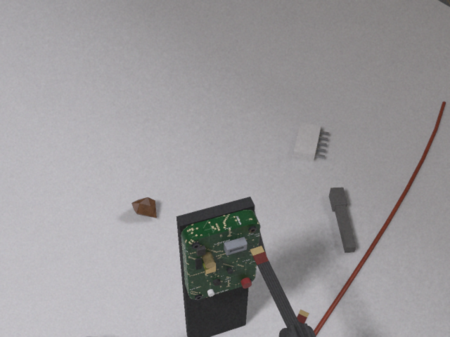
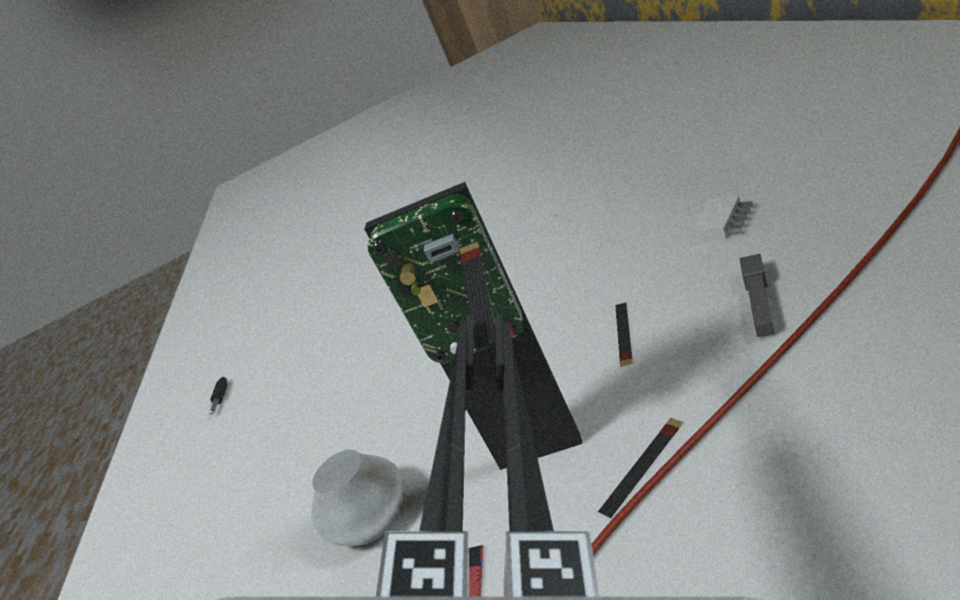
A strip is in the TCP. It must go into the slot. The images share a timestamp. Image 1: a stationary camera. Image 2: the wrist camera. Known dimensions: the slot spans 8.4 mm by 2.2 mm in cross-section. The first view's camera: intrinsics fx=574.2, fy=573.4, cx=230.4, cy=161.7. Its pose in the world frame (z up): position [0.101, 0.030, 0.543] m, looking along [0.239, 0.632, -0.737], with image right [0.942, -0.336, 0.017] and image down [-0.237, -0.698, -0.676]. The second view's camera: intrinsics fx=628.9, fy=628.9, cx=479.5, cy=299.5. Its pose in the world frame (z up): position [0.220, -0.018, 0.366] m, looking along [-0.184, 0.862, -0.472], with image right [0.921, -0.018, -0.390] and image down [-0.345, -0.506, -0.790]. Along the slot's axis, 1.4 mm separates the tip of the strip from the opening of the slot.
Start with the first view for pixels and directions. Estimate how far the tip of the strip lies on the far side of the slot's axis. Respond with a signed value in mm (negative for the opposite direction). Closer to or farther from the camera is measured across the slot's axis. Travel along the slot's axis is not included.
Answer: 4.3

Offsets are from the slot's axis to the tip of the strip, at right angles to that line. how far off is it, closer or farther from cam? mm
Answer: farther, 4.3 mm

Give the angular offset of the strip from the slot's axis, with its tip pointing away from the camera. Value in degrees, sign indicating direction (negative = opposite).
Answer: -7

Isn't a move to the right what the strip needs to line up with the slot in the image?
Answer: No

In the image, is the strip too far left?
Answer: No

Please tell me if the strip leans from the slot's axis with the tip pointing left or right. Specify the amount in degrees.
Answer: Left, 1°

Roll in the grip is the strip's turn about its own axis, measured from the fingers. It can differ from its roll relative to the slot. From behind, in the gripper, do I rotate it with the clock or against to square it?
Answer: with
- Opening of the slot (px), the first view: [237, 249]
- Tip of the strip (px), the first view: [255, 248]
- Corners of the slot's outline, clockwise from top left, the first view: [230, 250], [244, 246], [244, 248], [229, 253]
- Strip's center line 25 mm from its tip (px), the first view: [274, 286]
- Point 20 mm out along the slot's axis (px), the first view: [249, 279]
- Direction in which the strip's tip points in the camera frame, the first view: [-0.38, -0.75, 0.54]
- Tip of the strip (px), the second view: [469, 246]
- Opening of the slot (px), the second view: [441, 251]
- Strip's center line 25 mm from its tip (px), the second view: [475, 282]
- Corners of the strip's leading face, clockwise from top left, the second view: [459, 248], [477, 241], [478, 243], [460, 250]
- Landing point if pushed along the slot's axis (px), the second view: [469, 244]
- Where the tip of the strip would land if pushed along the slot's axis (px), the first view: [254, 246]

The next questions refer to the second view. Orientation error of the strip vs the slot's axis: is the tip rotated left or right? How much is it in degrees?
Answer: Left, 5°

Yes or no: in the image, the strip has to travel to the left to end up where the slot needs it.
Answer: Yes
